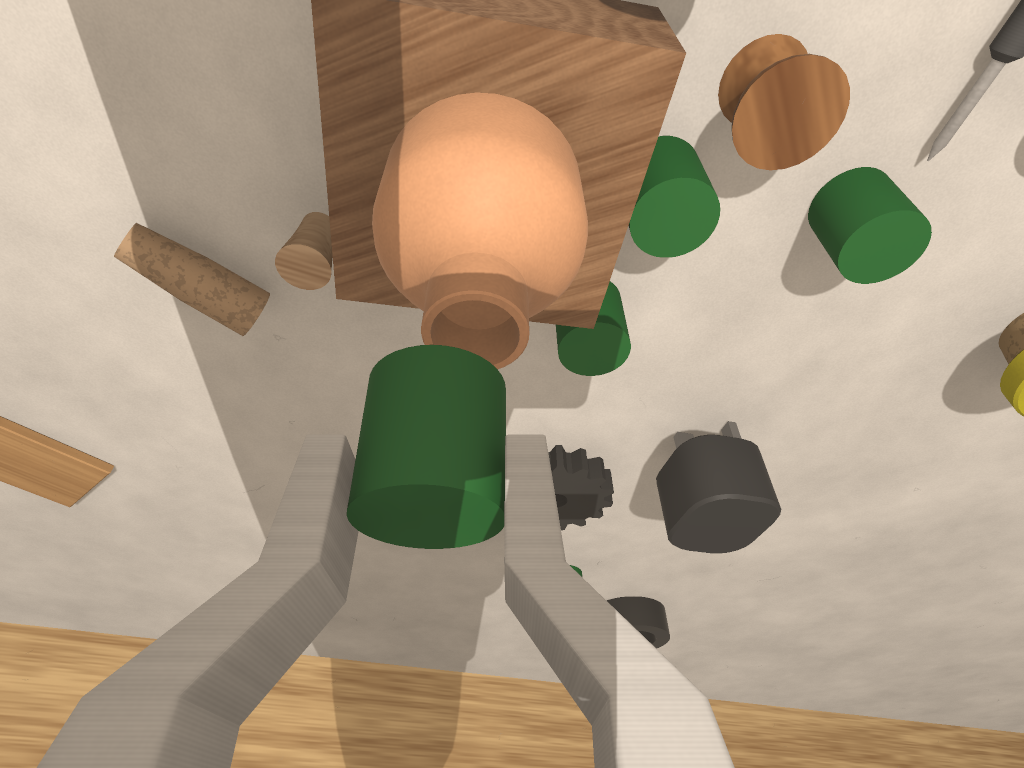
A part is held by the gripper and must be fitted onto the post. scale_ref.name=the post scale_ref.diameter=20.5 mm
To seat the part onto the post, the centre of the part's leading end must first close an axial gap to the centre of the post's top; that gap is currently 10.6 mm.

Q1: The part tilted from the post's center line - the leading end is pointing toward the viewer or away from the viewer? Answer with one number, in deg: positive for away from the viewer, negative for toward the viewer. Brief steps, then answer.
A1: If it were straight, the part would be seen about 47° from end-on
It's seen about 54° from end-on
Its tail end leans 54 - 47 = 7° away from the viewer, so its leading end points toward the viewer
=> -7
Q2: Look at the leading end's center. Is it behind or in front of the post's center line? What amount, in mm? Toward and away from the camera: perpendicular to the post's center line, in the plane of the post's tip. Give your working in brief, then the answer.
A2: Leading end at x=438, y=387, post at x=475, y=335
Gap along the axis ≈ 10.6 mm
Pushed straight on, it lands at x=442, y=347
Its miss has a component of 14.9 px away from the viewer
Scale that way ≈ 3.89 px/mm
Offset = 14.9 / 3.89 = 3.8 mm
=> behind, 3.8 mm
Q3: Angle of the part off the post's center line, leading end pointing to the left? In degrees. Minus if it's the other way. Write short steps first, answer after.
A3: Leading end at x=438, y=387
20 mm back along its center line: x=429, y=488
If it were straight, that would be at x=427, y=480
The difference has a component of 2.4 px to the right
At about 6.35 px/mm, that's 2.4 / 6.35 = 0.4 mm
Its tail end leans asin(0.4 / 20) = 1° that way, so its leading end points to the left
=> 1
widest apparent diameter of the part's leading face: 137 px
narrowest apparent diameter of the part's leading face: 80 px
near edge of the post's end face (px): x=479, y=294
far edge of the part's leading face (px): x=436, y=423
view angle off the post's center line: 42°
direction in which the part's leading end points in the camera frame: [-0.01, -0.82, 0.58]
